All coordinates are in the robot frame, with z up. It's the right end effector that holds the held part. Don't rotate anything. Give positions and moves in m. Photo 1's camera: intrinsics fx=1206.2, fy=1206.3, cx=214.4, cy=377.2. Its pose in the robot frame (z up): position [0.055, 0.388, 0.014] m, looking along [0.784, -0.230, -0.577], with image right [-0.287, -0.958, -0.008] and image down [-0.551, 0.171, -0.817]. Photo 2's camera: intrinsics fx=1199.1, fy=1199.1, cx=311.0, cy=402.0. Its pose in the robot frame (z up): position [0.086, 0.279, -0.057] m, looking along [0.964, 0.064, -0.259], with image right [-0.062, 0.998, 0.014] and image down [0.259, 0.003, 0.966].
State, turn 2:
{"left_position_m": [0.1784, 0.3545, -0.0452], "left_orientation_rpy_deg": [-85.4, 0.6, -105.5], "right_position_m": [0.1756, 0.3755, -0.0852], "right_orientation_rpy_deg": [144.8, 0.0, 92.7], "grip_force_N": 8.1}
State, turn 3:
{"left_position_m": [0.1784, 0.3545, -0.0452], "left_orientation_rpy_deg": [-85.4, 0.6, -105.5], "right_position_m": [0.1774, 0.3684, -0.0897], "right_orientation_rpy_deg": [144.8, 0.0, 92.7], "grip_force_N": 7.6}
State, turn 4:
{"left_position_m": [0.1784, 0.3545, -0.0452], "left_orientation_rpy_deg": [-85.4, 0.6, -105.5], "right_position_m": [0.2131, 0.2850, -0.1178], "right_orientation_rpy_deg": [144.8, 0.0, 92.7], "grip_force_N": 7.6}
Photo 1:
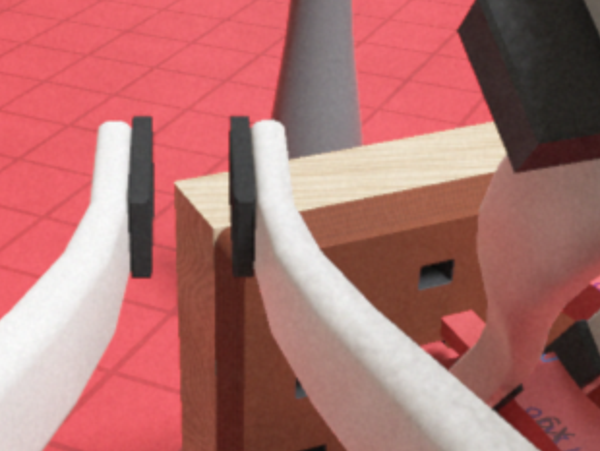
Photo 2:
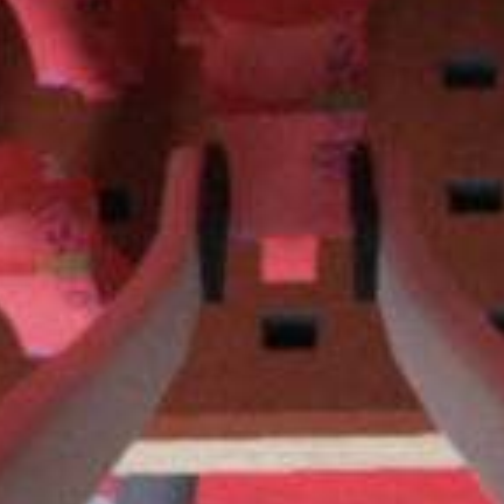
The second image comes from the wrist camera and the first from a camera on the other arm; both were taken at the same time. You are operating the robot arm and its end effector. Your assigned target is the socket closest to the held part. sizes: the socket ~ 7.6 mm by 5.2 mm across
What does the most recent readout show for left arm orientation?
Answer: [-85.4, 0.6, -105.5]

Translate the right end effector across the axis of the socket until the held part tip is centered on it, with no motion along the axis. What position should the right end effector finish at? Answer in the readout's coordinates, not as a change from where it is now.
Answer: [0.2131, 0.2846, -0.1118]

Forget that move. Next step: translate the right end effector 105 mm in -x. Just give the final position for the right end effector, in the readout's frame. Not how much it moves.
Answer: [0.1081, 0.2850, -0.1178]
